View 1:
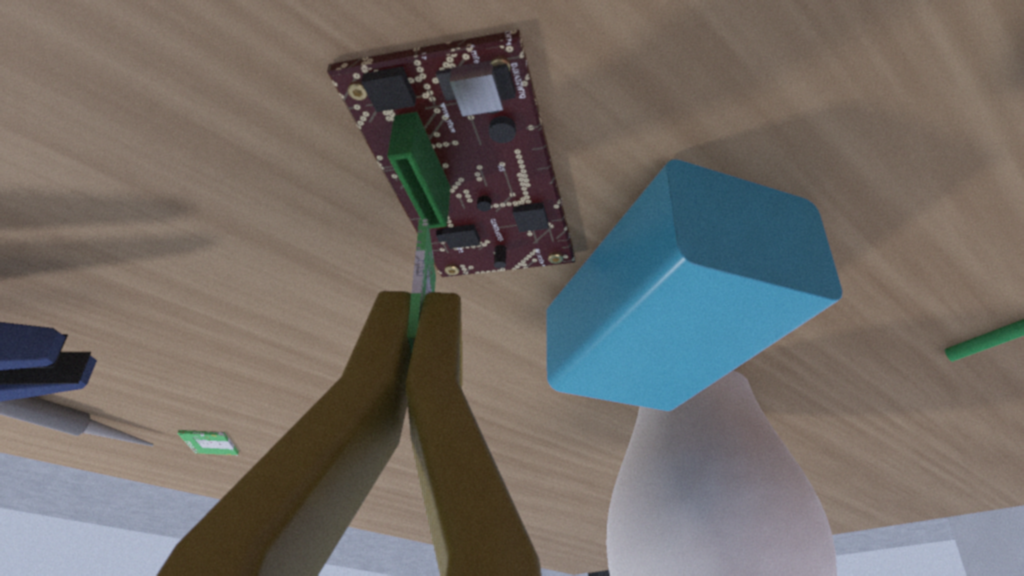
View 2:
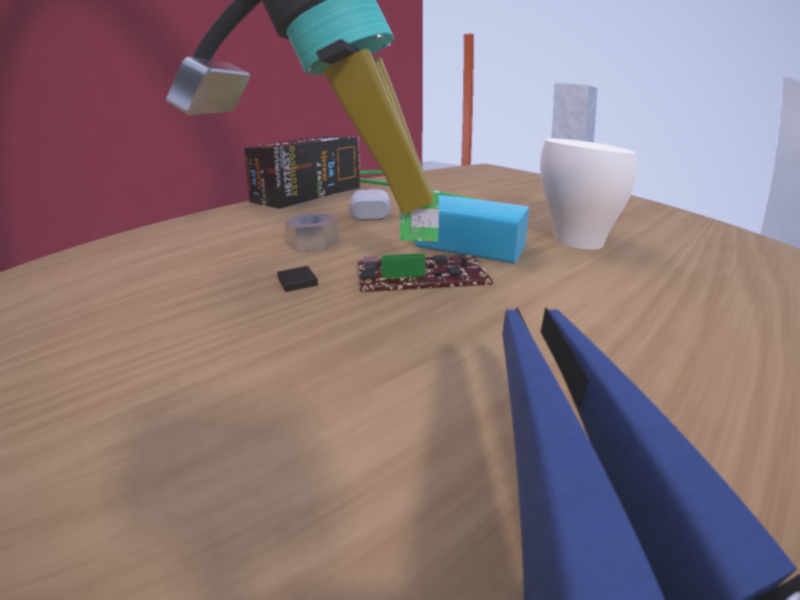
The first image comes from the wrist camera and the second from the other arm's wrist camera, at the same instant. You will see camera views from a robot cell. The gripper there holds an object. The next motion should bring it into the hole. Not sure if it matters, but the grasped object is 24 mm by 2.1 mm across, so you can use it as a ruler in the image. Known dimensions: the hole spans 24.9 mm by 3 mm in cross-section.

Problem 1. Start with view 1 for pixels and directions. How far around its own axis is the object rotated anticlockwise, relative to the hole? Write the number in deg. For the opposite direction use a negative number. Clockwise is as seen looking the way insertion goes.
-13
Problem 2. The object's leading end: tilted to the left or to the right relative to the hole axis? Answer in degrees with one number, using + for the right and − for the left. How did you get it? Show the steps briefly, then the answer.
Leading end at x=428, y=249
10 mm back along its center line: x=425, y=282
If it were straight, that would be at x=424, y=282
The difference has a component of 0.7 px to the right
At about 4.13 px/mm, that's 0.7 / 4.13 = 0.2 mm
Its rear end leans asin(0.2 / 10) = 1° that way, so its leading end points to the left
=> -1
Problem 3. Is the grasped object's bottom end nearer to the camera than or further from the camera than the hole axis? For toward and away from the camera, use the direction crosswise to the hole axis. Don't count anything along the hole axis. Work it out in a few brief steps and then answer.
View 1: leading end at x=428, y=249, hole at x=419, y=194
View 2: leading end at x=418, y=240, hole at x=403, y=255
Let g be the gap along the axis, d the offset away from view 1's camera, and s the offset to the right in view 1
s ≈ 3.8 mm
In view 1 it looks 13.2 mm out along the axis: 0.76 g + 0.65 d - 0.01 s = 13.2
In view 2 it looks 9.7 mm across the axis (right is positive): 0.96 d + 0.27 s = 9.7
Solving: g = 9.7 mm, d = 9.0 mm
=> further
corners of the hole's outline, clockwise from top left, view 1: x=395, y=160, x=407, y=158, x=440, y=224, x=429, y=225
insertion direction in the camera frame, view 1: [0.02, -0.84, 0.54]
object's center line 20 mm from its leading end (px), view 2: x=419, y=209
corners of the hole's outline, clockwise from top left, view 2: x=383, y=255, x=422, y=253, x=423, y=255, x=384, y=257
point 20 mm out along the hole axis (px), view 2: x=403, y=225
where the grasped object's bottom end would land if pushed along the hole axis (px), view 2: x=418, y=254
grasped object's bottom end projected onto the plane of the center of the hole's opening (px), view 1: x=431, y=219
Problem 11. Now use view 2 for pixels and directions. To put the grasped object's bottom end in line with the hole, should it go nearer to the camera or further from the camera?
nearer
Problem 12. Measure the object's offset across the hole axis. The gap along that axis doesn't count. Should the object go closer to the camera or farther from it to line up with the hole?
Closer
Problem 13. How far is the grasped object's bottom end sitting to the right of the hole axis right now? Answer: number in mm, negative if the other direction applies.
9.7
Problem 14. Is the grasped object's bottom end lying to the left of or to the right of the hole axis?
right
